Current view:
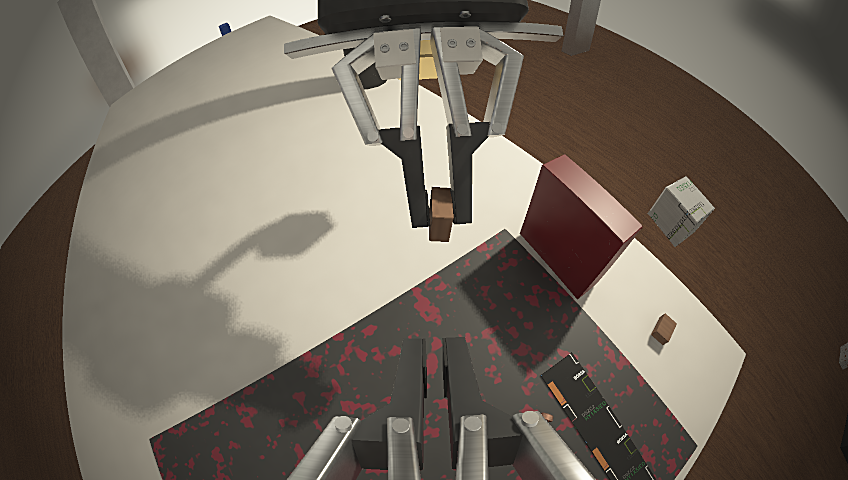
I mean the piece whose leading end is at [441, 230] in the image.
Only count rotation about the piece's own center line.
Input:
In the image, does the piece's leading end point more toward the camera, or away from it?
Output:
toward
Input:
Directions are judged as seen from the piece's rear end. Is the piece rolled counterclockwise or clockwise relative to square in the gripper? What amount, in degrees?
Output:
7° counterclockwise
